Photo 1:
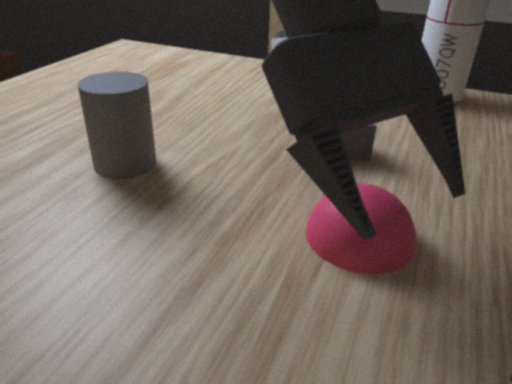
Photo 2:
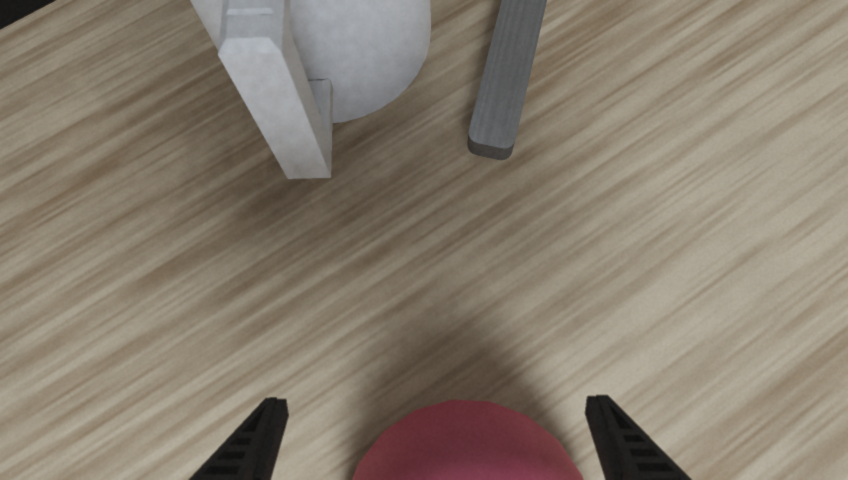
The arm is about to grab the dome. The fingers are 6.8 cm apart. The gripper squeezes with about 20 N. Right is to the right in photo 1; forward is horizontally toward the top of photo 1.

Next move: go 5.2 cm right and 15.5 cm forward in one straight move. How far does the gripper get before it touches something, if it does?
About 2.5 cm
